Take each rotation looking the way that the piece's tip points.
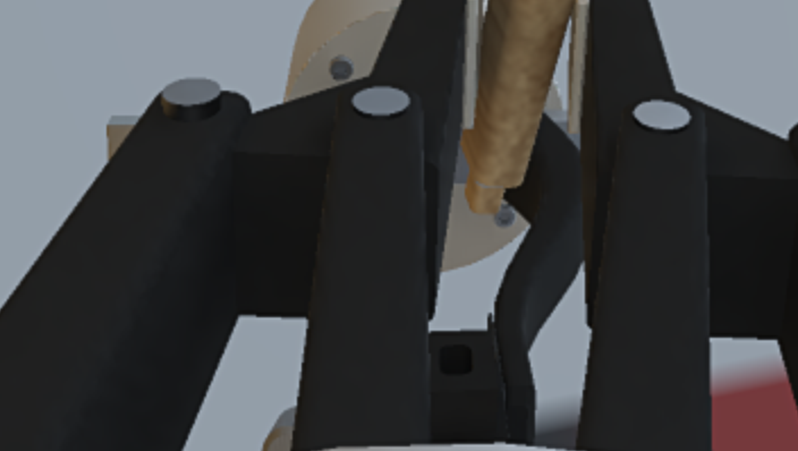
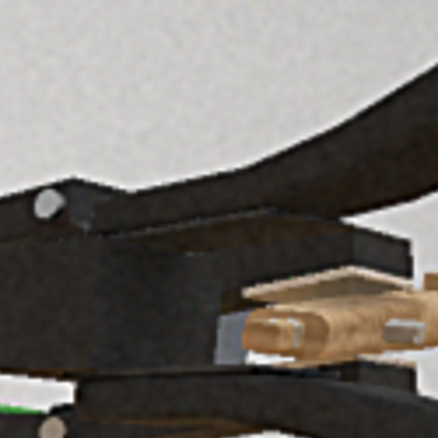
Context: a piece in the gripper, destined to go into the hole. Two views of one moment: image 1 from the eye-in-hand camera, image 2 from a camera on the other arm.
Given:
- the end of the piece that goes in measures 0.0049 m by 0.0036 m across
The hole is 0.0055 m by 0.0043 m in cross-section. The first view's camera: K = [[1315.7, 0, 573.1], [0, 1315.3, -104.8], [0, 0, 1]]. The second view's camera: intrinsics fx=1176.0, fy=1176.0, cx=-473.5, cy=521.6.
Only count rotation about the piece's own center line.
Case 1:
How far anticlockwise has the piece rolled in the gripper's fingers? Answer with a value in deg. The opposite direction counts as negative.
17
